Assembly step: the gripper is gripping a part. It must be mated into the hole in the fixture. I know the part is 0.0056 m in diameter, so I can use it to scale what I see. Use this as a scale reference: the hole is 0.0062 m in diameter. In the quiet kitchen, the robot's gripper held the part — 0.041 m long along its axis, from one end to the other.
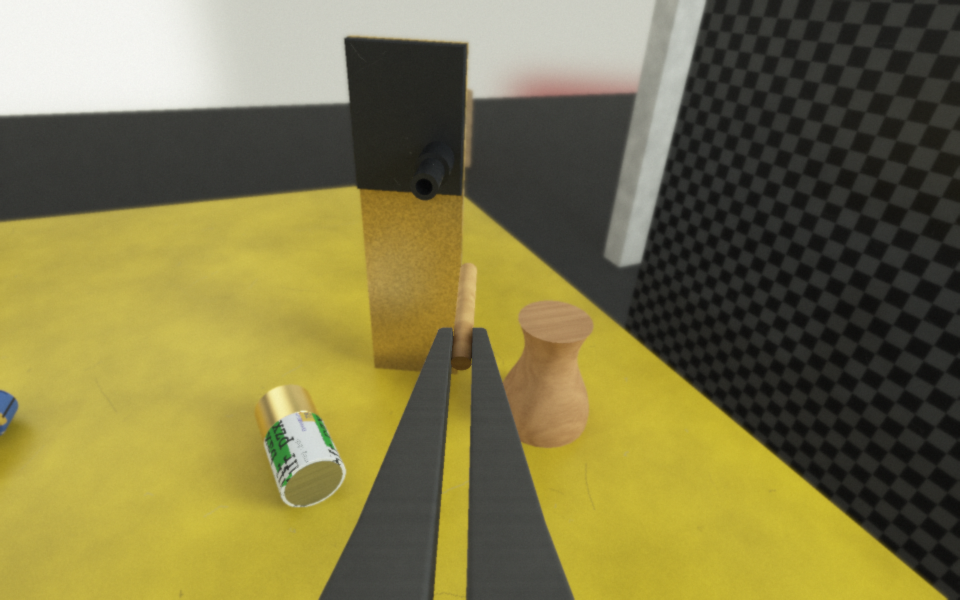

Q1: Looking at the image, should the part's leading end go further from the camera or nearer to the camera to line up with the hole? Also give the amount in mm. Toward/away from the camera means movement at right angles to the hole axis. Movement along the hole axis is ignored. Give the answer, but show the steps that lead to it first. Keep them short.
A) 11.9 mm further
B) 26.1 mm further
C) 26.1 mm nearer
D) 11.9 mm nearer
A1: Leading end at [468, 269], hole at [424, 187]
Gap along the axis ≈ 28.3 mm
Pushed straight in, it lands at [474, 234]
Its miss has a component of 29.8 px further from the camera
Scale that way ≈ 2.51 px/mm
Offset = 29.8 / 2.51 = 11.9 mm
Final answer: D
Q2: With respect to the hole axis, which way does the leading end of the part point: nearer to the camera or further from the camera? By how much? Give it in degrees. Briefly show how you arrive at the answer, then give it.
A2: If it were straight, the part would be seen about 29° from end-on
It's seen about 37° from end-on
Its tail end leans 37 - 29 = 8° further from the camera, so its leading end points nearer to the camera
Final answer: 8° nearer
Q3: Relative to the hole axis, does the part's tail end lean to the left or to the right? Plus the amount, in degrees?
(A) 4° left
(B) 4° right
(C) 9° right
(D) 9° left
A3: B
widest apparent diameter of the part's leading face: 17 px
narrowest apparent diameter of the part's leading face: 13 px
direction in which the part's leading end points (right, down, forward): [0.03, -0.65, 0.76]
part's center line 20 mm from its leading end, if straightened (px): [463, 301]
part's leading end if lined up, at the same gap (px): [409, 216]
